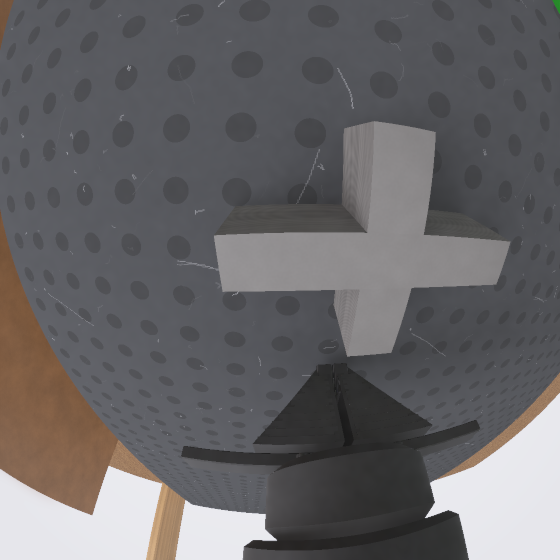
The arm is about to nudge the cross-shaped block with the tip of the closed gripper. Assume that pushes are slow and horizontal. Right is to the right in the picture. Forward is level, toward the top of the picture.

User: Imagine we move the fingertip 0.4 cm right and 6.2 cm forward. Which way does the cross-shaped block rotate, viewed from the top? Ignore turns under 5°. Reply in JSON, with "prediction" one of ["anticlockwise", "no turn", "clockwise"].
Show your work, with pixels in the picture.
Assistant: The push goes from (330, 372) to (359, 266).
In the picture, it goes mostly up.
The center of mass is at (374, 241). Projected to the push's height, it's at (366, 232).
The push's line passes through the center of mass.
Pushing up, through the center of mass, slides it with almost no turn.
Answer: {"prediction": "no turn"}

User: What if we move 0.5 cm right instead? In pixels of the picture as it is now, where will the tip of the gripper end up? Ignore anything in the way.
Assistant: (339, 371)
